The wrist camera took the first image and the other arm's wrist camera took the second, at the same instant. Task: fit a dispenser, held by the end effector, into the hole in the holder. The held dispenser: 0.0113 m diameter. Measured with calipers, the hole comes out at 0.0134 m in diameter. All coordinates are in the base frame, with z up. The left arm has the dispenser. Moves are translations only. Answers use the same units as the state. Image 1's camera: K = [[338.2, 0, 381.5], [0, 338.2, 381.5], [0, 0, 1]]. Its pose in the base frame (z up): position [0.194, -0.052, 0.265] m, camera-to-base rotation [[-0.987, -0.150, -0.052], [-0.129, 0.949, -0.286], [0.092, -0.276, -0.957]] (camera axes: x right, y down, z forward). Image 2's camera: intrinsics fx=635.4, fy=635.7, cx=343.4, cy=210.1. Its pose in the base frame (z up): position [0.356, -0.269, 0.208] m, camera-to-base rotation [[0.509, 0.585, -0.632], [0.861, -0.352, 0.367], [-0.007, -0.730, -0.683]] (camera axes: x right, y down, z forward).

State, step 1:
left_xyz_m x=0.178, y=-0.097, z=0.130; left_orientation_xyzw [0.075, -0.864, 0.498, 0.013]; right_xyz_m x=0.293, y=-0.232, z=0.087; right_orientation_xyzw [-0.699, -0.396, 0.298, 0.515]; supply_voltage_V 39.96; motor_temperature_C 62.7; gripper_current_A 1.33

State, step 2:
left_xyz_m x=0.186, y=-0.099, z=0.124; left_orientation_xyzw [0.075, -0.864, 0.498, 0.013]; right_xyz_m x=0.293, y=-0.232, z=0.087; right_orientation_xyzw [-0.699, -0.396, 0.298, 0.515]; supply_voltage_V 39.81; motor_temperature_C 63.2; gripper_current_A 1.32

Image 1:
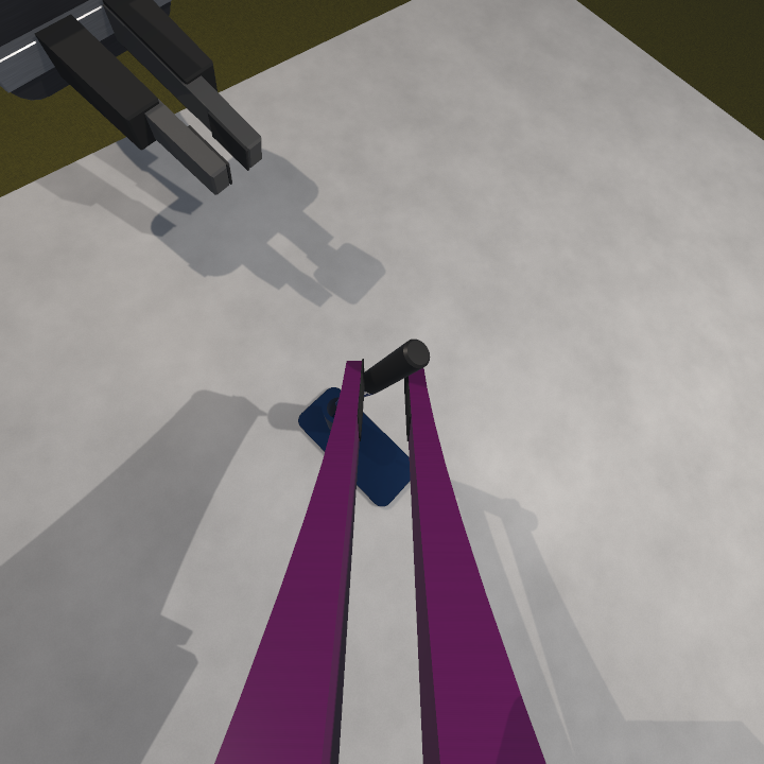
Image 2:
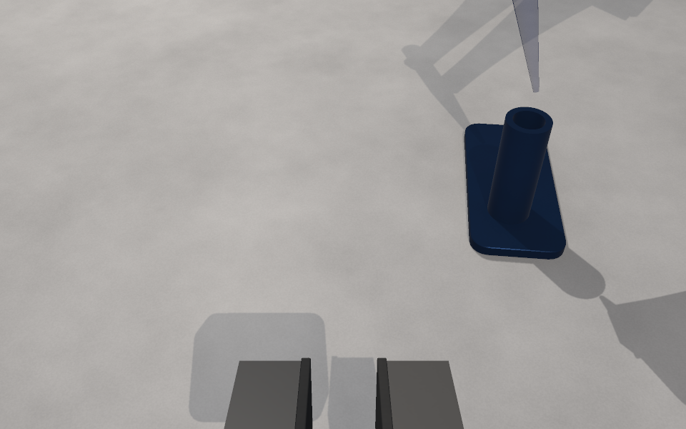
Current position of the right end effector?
x=0.293, y=-0.232, z=0.087
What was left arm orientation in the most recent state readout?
[0.075, -0.864, 0.498, 0.013]
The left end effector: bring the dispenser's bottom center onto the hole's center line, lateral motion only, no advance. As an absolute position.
x=0.186, y=-0.099, z=0.124
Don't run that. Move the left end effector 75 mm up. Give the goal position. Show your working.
Now at x=0.186, y=-0.099, z=0.124
Move by x=0.000, y=0.000, z=0.075
x: 0.186 + 0.000 = 0.186
y: -0.099 + 0.000 = -0.099
z: 0.124 + 0.075 = 0.199
Answer: x=0.186, y=-0.099, z=0.199
